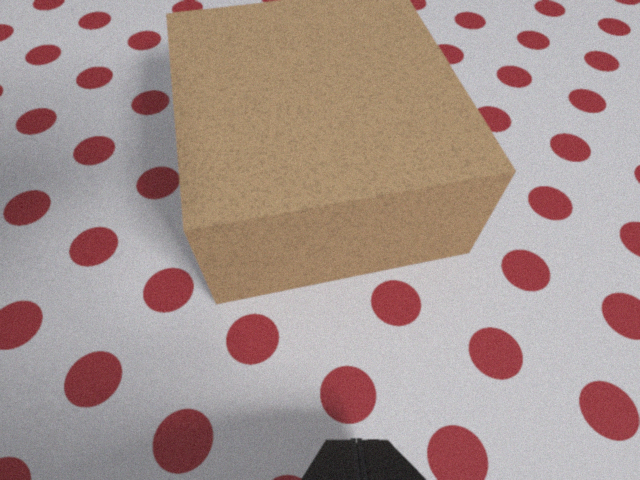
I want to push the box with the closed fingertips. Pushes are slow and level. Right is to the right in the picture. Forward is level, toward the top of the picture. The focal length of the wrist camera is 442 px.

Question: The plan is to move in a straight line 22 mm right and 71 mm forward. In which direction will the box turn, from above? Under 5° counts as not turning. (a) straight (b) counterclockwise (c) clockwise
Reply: b
